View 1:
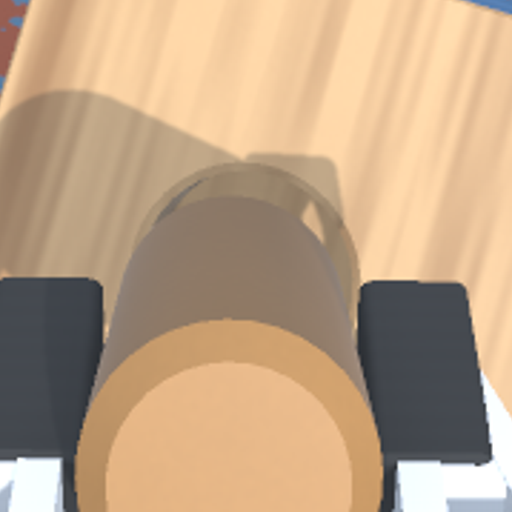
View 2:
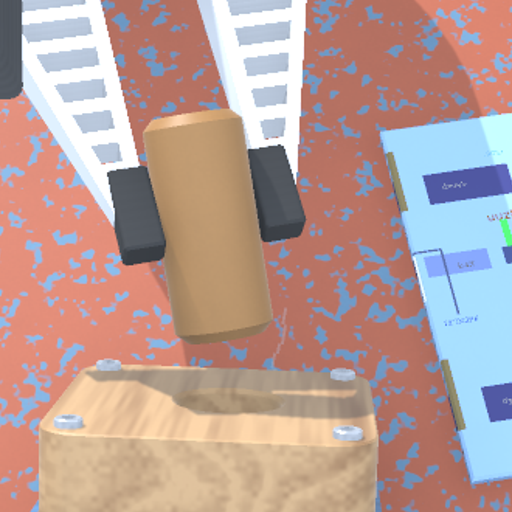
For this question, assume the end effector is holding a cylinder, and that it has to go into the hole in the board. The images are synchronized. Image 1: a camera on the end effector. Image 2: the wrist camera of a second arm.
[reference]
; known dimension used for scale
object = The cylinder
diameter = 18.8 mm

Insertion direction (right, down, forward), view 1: [0.16, 0.13, 0.98]
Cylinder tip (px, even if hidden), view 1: (230, 302)
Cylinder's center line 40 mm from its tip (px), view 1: (229, 474)
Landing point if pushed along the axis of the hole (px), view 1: (253, 282)
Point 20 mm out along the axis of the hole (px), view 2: (231, 296)
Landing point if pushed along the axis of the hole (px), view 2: (224, 400)
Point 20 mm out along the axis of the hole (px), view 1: (203, 316)
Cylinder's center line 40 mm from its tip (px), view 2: (192, 125)

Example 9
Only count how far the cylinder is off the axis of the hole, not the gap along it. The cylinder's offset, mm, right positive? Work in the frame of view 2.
-0.9 mm

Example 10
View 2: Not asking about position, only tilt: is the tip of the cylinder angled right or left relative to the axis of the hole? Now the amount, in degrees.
Right, 11°

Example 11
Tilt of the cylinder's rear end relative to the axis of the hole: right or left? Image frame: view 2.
Left
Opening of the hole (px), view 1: (243, 282)
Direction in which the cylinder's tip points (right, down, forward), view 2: [0.15, 0.98, 0.09]

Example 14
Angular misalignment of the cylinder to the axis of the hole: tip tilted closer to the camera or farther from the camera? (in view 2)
Closer

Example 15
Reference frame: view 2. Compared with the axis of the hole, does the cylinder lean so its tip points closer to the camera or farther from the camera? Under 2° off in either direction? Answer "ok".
Closer
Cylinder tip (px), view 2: (225, 336)
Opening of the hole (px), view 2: (228, 400)
